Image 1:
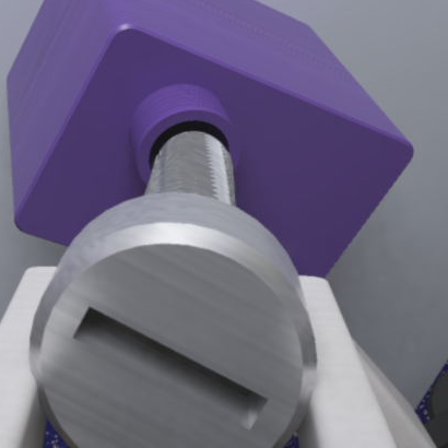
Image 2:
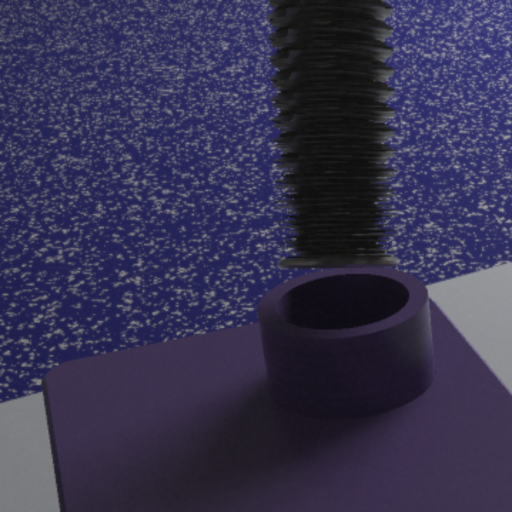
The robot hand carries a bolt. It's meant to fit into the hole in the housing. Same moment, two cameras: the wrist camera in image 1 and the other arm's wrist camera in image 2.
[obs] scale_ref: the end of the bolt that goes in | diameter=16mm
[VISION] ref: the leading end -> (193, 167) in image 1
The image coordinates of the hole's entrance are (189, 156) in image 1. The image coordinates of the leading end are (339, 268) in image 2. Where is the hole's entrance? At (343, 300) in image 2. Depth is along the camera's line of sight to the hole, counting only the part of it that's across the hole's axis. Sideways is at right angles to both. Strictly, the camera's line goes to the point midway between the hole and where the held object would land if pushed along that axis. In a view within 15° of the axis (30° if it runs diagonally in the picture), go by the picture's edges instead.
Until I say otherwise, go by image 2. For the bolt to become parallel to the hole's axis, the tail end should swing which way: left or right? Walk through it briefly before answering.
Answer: Leading end at (339, 268)
30 mm back along its center line: (331, 30)
If it were straight, that would be at (309, 33)
The difference has a component of 22.5 px right
At about 8.35 px/mm, that's 22.5 / 8.35 = 2.7 mm
Its tail end leans asin(2.7 / 30) = 5° that way, so its leading end points left
Answer: left
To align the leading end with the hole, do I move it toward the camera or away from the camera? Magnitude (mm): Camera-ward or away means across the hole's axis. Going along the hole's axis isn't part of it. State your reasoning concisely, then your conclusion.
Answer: Image 2: leading end at (339, 268), hole at (343, 300)
Image 1: leading end at (193, 167), hole at (189, 156)
Let g be the gap along the axis, d the offset away from image 2's camera, and s the offset to the right in image 2
s ≈ 0.0 mm
In image 2 it looks 4.2 mm out along the axis: 0.91 g + 0.41 d = 4.2
In image 1 it looks 2.5 mm out along the axis: 0.56 g - 0.71 d - 0.41 s = 2.5
Solving: g = 4.6 mm, d = 0.1 mm
Answer: 0.1 mm toward
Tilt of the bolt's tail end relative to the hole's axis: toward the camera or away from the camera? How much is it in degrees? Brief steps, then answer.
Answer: If it were straight, the bolt would be seen about 67° from end-on
It's seen about 90° from end-on
Its tail end leans 90 - 67 = 23° away from the camera, so its leading end points toward the camera
Answer: 23 degrees away
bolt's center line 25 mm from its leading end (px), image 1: (189, 203)
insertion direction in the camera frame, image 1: [-0.16, -0.49, 0.86]
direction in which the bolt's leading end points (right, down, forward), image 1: [0.09, -0.19, 0.98]
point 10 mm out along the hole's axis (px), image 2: (334, 228)
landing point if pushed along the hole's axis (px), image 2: (343, 300)
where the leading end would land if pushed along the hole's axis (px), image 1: (188, 156)
